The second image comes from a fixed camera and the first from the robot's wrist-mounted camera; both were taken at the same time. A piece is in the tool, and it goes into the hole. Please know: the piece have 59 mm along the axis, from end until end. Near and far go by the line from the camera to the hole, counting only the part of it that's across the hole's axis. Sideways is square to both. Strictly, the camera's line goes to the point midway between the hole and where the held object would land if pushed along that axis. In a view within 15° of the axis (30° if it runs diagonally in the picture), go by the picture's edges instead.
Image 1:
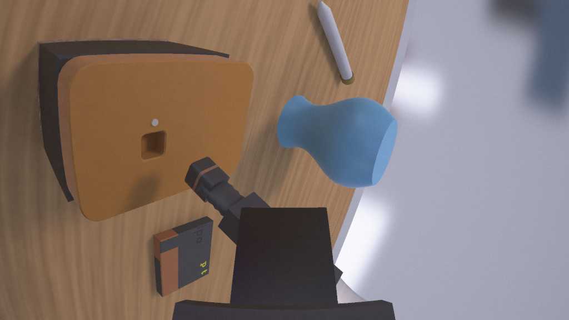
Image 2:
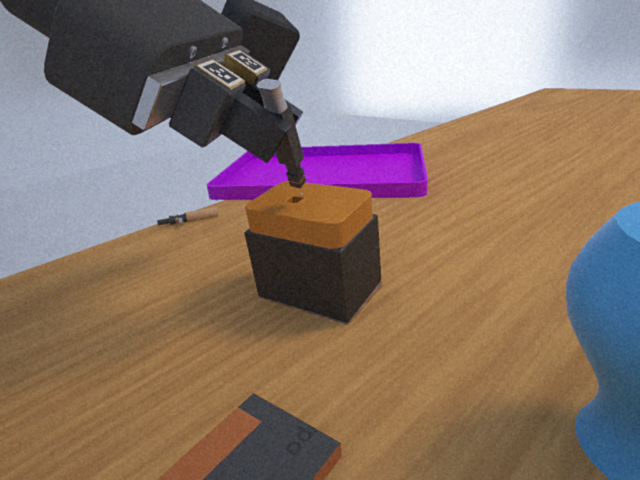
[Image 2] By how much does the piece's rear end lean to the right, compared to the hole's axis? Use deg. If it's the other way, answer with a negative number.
-6
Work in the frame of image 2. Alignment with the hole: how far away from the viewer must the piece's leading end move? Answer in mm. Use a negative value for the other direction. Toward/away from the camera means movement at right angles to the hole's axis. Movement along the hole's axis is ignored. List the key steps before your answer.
Image 2: tip at (298, 183), hole at (294, 199)
Image 1: tip at (196, 168), hole at (153, 146)
Let g be the gap along the axis, d the offset away from image 2's camera, and s the offset to the right in image 2
s ≈ 3.3 mm
In image 2 it looks 8.3 mm out along the axis: 0.92 g + 0.39 d = 8.3
In image 1 it looks 12.9 mm out along the axis: 0.61 g - 0.78 d + 0.14 s = 12.9
Solving: g = 11.9 mm, d = -6.7 mm
So: 6.7
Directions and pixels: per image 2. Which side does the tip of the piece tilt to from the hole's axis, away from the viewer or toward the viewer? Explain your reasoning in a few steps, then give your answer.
If it were straight, the piece would be seen about 69° from end-on
It's seen about 48° from end-on
Its rear end leans 69 - 48 = 21° toward the viewer, so its tip points away from the viewer
So: Away
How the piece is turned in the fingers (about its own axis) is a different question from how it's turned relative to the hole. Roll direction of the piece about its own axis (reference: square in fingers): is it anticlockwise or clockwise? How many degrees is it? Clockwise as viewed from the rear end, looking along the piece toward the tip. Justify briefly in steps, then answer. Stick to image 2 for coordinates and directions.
Across its tip, its midline runs from (292, 181) to (304, 184)
Square in the fingers, that would run from (291, 183) to (304, 182)
So it's rolled about 20° clockwise
So: Clockwise, 20°
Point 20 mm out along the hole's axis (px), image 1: (195, 177)
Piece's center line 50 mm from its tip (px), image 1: (336, 299)
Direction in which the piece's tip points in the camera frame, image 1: [-0.73, -0.65, 0.20]
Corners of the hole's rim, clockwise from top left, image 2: (285, 201), (292, 195), (303, 197), (296, 203)
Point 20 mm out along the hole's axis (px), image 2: (289, 165)
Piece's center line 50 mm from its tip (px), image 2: (274, 101)
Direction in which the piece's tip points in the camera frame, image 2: [0.18, 0.63, 0.76]
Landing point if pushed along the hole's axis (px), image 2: (301, 203)
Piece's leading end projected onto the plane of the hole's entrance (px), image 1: (172, 151)
